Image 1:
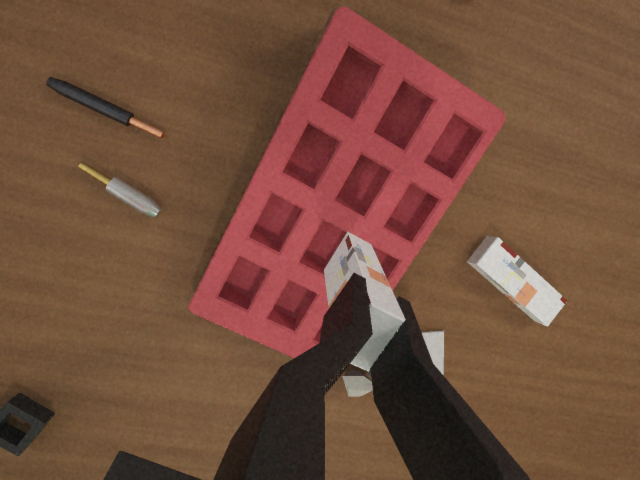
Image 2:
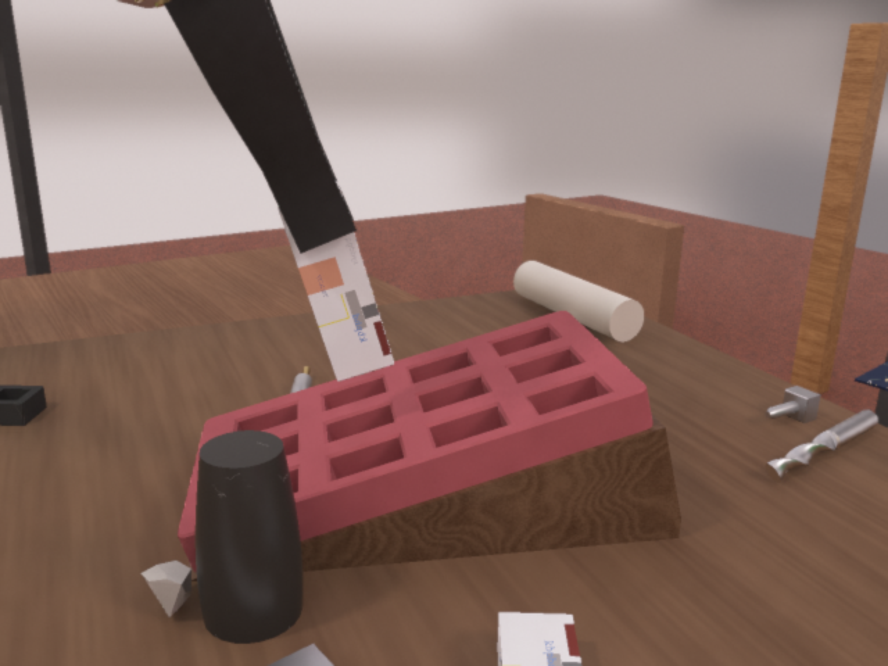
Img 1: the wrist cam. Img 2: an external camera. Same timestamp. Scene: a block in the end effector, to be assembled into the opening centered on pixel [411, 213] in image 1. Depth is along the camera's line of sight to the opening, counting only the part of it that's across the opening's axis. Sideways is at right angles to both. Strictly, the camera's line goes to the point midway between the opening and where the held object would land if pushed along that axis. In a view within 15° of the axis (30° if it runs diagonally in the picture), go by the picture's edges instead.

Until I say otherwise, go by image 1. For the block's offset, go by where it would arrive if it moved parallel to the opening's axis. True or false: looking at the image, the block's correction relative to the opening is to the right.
True
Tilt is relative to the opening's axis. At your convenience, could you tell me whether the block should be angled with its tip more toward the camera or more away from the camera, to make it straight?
Away
